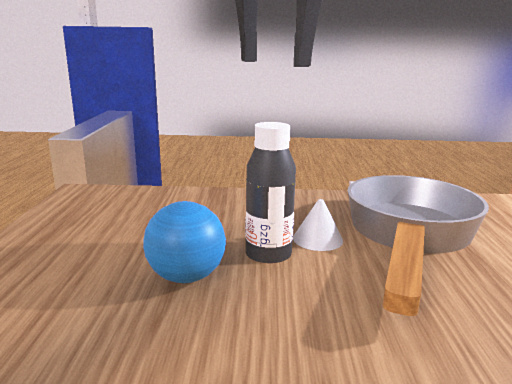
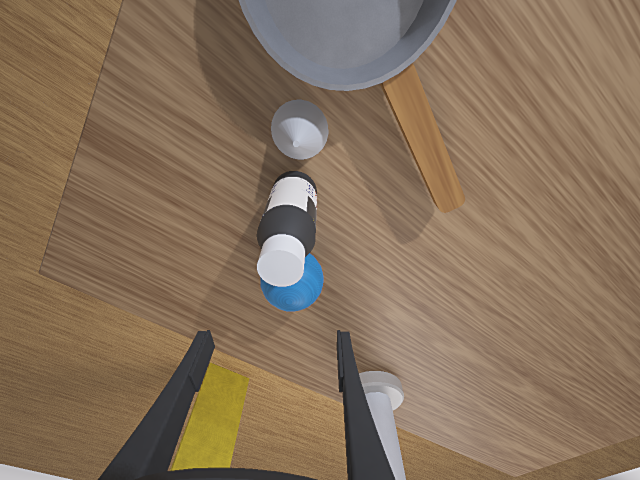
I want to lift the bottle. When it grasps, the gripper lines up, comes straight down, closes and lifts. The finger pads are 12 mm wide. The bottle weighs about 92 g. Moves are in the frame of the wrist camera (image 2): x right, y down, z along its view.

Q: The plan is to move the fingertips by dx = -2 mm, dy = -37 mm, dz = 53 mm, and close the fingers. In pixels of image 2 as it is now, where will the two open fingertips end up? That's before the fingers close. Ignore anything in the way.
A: (239, 252) and (328, 252)

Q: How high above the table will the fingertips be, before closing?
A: 96 mm

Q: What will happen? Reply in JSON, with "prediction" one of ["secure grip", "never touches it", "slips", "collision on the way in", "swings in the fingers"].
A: {"prediction": "secure grip"}

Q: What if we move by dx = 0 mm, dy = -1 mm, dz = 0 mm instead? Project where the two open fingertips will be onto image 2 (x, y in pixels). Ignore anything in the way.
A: (212, 336) and (336, 336)

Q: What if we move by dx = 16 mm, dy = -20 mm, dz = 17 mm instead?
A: (255, 290) and (365, 290)

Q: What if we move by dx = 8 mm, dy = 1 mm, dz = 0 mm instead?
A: (229, 340) and (353, 340)

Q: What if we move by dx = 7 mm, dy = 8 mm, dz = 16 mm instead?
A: (237, 342) and (347, 342)
